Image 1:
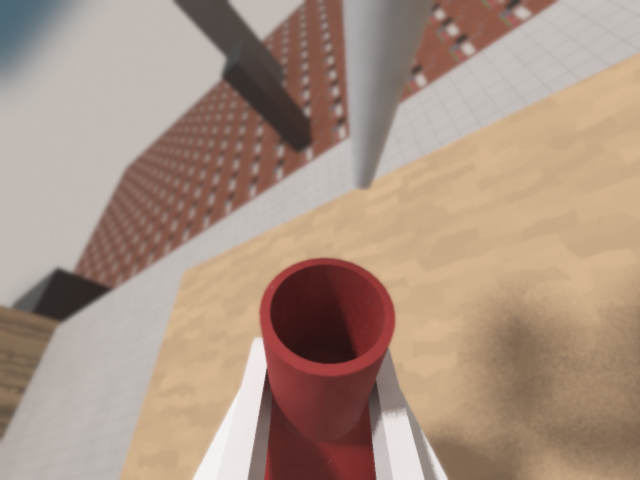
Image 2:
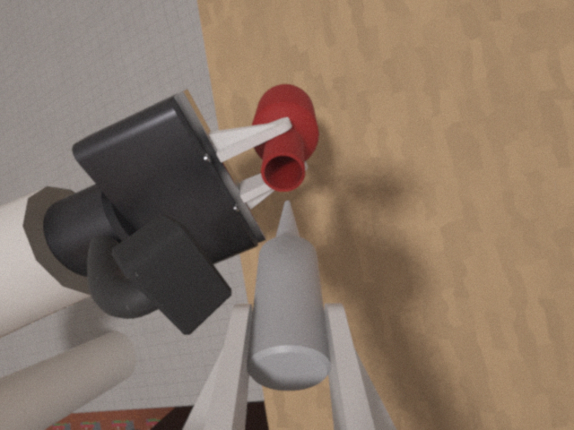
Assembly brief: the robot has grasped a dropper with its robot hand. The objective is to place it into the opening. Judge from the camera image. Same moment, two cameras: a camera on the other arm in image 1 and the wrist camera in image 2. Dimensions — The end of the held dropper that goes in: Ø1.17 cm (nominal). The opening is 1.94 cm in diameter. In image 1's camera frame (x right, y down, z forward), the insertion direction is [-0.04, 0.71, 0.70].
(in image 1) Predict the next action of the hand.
It's lined up and straight, so push it straight in.
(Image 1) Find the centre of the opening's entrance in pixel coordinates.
(327, 308)
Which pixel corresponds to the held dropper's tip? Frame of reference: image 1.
(361, 184)
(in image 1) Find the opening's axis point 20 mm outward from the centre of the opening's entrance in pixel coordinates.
(337, 218)
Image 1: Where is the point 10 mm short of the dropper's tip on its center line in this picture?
(373, 99)
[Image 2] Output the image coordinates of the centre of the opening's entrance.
(283, 172)
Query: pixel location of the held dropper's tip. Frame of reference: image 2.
(287, 202)
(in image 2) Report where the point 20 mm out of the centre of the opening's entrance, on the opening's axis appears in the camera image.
(282, 193)
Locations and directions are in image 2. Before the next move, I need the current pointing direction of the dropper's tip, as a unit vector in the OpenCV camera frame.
[0.00, -0.57, 0.82]
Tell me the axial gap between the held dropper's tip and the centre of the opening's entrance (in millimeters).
24 mm
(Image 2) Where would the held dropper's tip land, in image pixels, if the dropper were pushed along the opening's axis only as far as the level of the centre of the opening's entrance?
(287, 176)
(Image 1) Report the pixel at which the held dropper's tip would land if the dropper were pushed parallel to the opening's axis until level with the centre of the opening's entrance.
(343, 300)
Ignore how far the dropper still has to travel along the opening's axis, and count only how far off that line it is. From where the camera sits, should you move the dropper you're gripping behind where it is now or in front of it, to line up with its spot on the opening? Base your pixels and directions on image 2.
In front
